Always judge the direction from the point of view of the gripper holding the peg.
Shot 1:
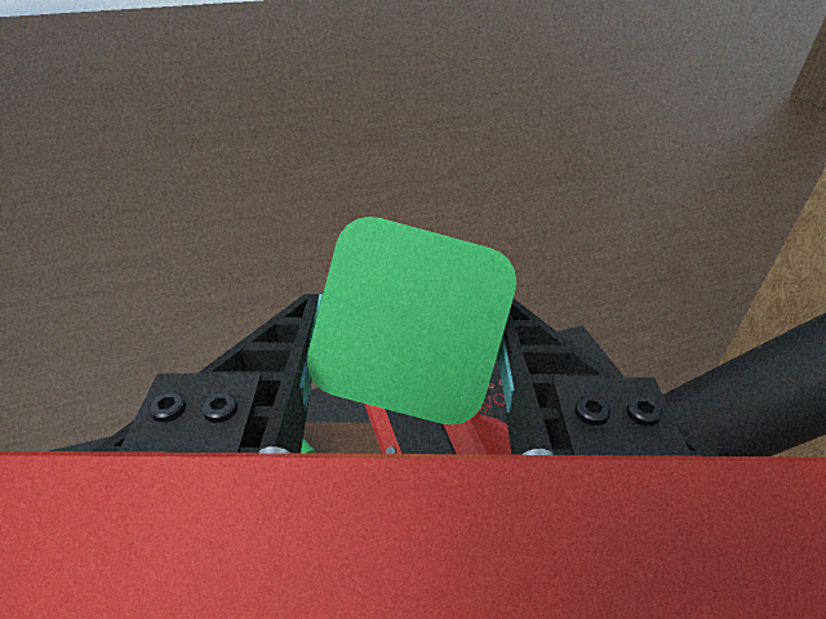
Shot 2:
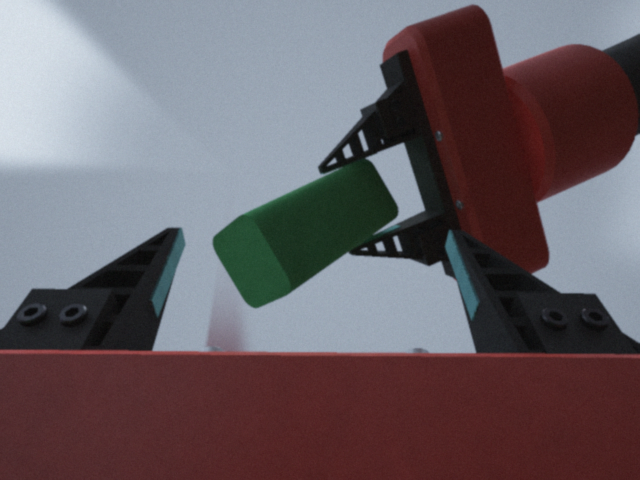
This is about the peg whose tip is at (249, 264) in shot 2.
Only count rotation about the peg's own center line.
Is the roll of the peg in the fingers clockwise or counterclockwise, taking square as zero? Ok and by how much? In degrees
Clockwise, 14 degrees
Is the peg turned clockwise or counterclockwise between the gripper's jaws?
Clockwise
